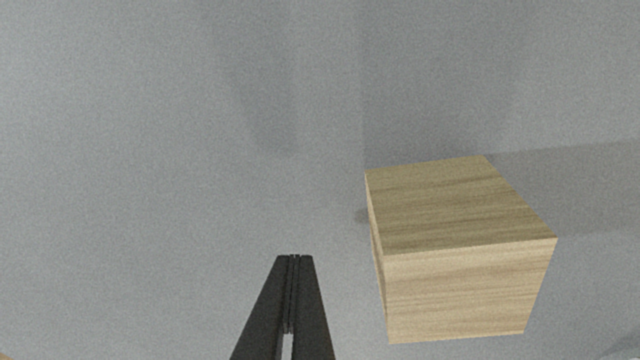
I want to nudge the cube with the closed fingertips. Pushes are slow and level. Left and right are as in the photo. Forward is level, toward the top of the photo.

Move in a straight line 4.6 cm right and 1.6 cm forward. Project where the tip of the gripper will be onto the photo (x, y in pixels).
[429, 227]

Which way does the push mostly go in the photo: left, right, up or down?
right

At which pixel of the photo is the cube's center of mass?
[437, 245]

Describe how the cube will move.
It slides, and turns clockwise by about 20° (seen from above).

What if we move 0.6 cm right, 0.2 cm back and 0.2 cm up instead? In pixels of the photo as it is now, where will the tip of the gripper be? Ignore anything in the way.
[311, 267]

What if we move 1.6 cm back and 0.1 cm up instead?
[297, 288]

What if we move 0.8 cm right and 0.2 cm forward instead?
[316, 255]
